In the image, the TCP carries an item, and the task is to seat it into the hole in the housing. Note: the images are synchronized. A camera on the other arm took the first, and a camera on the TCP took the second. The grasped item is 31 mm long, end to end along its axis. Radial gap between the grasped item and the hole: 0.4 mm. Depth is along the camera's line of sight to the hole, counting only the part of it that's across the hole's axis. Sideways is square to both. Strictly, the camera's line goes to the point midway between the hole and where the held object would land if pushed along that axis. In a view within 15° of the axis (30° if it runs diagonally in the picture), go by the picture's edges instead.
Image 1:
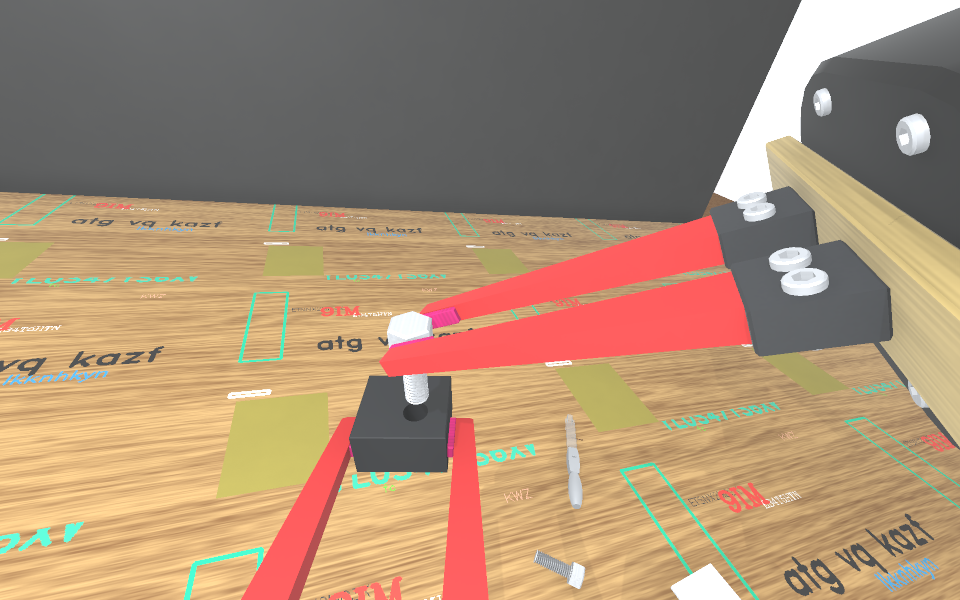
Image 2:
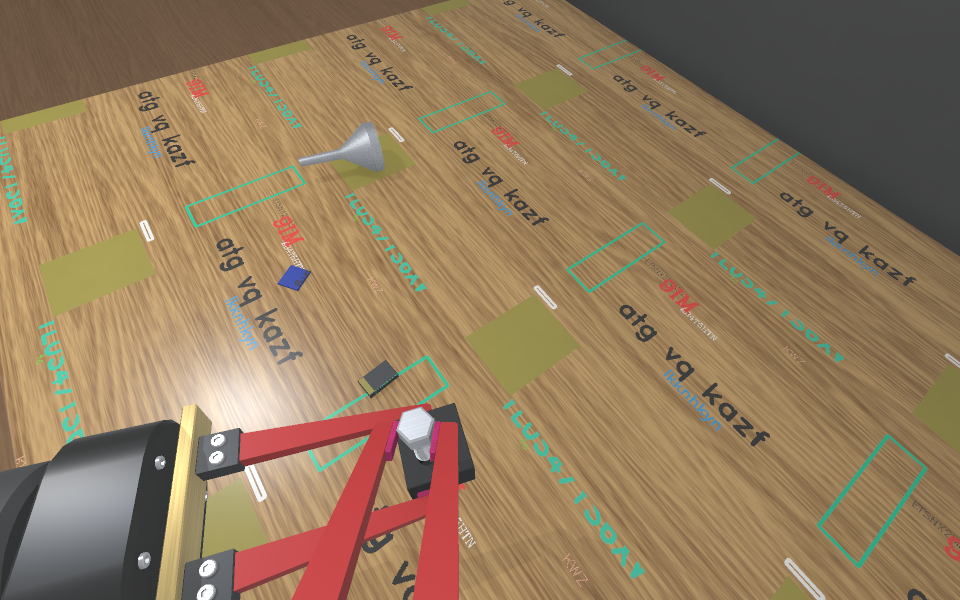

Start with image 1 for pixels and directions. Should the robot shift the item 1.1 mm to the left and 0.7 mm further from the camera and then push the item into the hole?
Yes. It's already straight, so go ahead.
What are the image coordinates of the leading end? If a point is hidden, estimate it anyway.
(417, 396)
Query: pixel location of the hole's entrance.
(415, 411)
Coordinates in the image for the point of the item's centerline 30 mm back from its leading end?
(409, 325)
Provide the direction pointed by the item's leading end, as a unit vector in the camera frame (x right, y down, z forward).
[-0.01, 0.84, 0.54]
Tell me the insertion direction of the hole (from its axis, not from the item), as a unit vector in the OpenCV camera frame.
[-0.01, 0.84, 0.54]
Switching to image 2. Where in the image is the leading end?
(424, 452)
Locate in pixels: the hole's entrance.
(427, 455)
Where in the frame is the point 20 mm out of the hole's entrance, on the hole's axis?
(421, 438)
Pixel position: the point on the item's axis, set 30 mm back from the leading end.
(415, 424)
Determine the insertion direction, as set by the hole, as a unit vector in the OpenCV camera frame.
[0.01, 0.63, 0.78]
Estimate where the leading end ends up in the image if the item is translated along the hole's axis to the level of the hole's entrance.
(426, 458)
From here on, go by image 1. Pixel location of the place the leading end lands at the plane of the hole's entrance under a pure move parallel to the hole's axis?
(418, 412)
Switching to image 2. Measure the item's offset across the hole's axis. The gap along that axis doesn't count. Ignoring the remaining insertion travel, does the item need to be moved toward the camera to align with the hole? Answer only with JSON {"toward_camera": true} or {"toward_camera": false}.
{"toward_camera": false}
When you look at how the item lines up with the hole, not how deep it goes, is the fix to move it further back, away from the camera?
Yes
